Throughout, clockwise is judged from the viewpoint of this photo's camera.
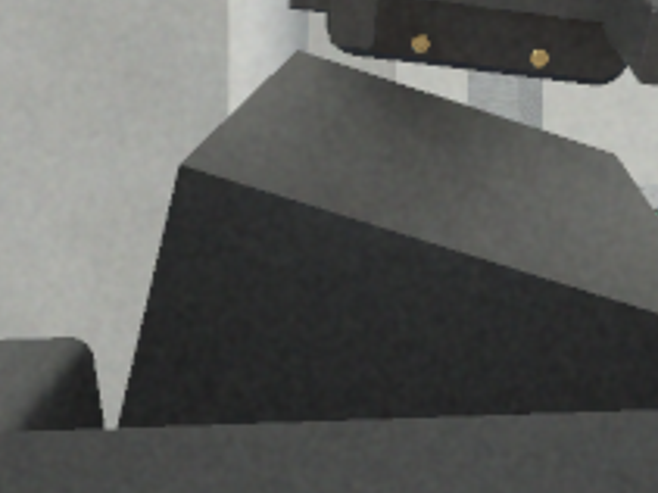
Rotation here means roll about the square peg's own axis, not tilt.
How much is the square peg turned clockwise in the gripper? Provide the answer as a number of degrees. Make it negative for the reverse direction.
20
